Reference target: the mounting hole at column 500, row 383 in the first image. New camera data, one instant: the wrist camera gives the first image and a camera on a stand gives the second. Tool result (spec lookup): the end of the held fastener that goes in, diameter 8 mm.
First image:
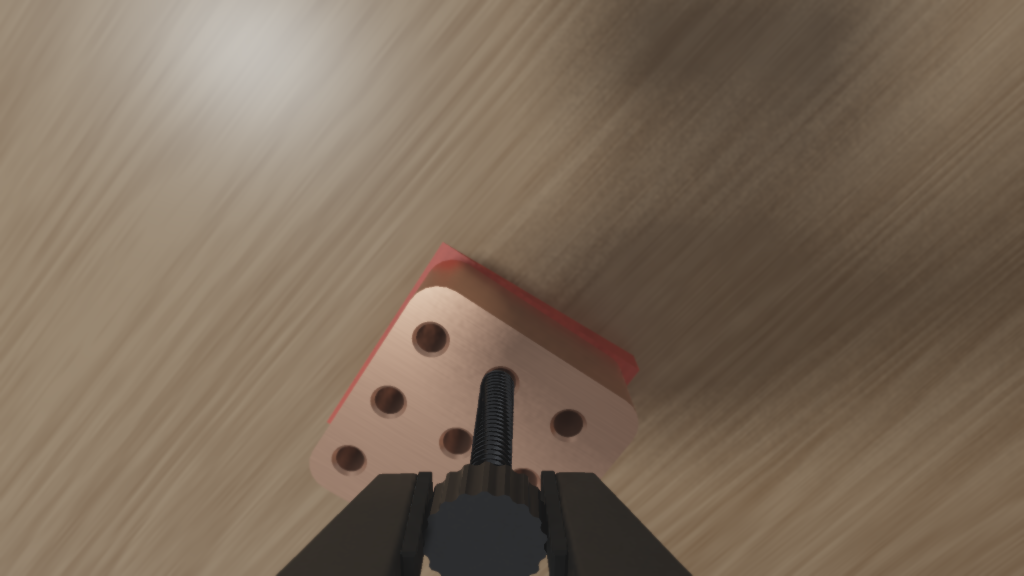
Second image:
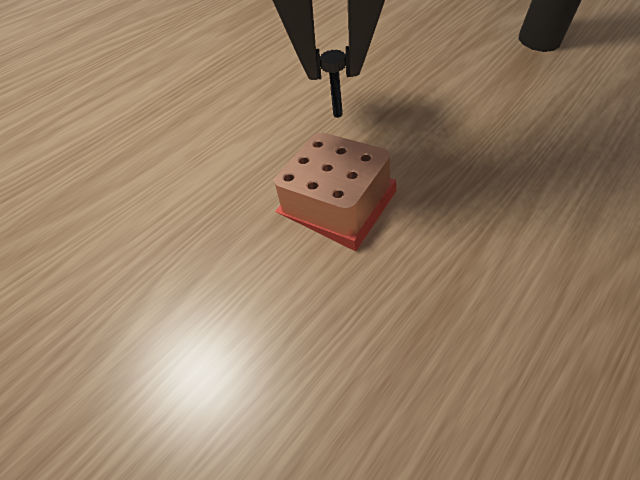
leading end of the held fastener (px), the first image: [497, 384]
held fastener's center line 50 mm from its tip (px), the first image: [484, 535]
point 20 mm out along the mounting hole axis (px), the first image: [497, 417]
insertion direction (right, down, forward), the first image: [0.04, -0.28, 0.96]
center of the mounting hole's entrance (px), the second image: [341, 150]
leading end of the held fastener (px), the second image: [337, 115]
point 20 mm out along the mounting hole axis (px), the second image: [339, 130]
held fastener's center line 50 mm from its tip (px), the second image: [332, 59]
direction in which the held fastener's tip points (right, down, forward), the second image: [0.11, 0.61, 0.78]
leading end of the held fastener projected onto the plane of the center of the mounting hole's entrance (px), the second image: [340, 141]
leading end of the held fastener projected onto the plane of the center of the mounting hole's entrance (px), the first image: [502, 343]
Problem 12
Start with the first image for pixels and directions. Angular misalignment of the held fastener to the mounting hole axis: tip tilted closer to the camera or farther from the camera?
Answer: closer
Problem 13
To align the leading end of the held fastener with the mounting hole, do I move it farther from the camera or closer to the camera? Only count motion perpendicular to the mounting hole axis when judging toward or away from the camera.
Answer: farther
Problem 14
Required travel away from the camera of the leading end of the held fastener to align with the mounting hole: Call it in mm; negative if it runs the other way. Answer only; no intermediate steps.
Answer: 12
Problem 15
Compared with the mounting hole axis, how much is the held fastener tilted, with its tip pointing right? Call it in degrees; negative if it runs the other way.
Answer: -1
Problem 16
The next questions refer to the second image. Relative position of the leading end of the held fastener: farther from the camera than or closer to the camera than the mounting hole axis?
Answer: farther
